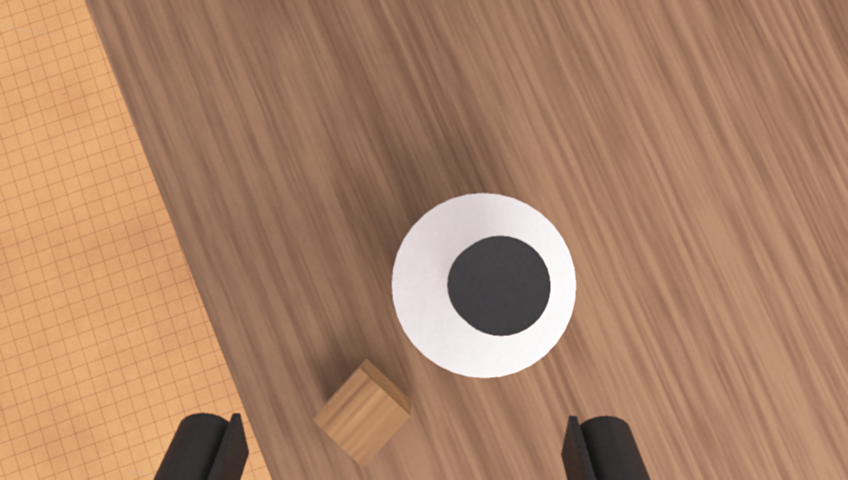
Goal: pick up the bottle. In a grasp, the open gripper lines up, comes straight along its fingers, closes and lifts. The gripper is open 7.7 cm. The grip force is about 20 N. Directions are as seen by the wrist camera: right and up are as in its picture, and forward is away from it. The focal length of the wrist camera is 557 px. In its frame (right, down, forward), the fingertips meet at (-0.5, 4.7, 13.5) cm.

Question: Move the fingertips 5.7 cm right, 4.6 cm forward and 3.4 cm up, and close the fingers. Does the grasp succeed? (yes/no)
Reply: no

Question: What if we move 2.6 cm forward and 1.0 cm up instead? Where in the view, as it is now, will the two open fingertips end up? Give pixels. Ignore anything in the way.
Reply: (274, 366) and (541, 368)

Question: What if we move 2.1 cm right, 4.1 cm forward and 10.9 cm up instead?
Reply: (355, 40) and (599, 43)

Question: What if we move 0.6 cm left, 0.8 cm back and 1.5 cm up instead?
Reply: (206, 380) and (546, 383)
